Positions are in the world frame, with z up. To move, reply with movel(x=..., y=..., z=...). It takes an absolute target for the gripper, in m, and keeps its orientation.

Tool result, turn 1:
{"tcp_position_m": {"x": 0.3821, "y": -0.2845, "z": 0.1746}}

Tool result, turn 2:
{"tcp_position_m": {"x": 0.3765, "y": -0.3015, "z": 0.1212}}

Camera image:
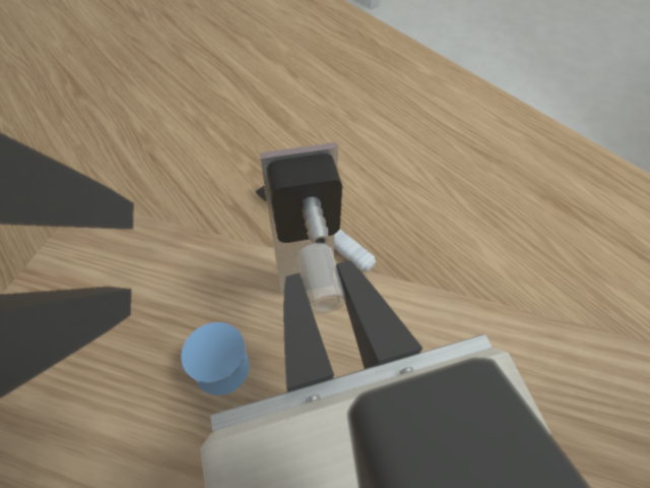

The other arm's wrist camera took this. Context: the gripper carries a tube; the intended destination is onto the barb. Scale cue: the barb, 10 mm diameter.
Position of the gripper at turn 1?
{"x": 0.3821, "y": -0.2845, "z": 0.1746}
